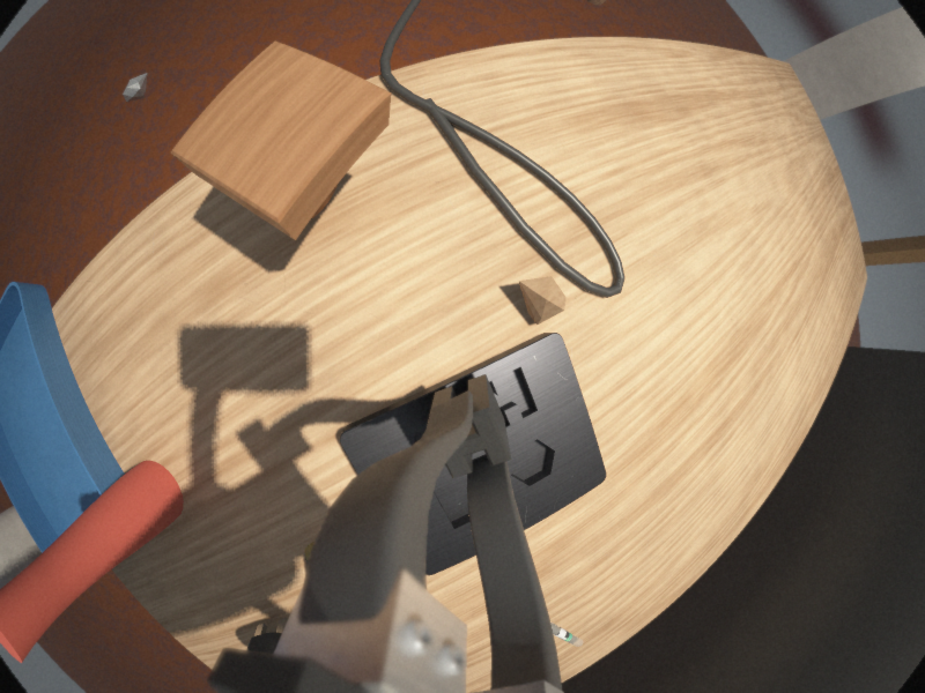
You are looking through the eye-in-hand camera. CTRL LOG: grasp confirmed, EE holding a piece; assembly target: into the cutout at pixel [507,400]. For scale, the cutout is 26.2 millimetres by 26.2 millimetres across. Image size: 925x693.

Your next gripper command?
Swing the piece's rear end 13.9° to the right and 12.9° toward the top of the picture, pivoting on its leading end. Move the piece 21.1 mm to the right. Then guide it straight in.
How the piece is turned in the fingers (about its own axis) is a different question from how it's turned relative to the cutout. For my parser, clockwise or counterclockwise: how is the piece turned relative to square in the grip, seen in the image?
clockwise
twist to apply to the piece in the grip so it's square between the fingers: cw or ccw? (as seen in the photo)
ccw
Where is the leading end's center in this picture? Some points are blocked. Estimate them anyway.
(470, 405)
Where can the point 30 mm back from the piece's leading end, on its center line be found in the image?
(470, 437)
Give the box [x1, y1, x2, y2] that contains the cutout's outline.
[477, 366, 536, 433]
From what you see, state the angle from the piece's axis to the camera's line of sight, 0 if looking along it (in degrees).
25.7°
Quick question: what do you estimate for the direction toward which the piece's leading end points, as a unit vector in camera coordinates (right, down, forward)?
[0.02, -0.28, 0.96]
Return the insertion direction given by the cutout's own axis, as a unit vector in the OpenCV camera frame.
[-0.22, -0.05, 0.97]
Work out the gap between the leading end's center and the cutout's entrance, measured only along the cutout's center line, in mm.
5.0 mm
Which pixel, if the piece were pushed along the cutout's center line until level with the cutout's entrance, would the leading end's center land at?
(467, 403)
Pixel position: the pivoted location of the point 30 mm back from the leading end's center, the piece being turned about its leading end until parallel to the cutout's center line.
(488, 421)
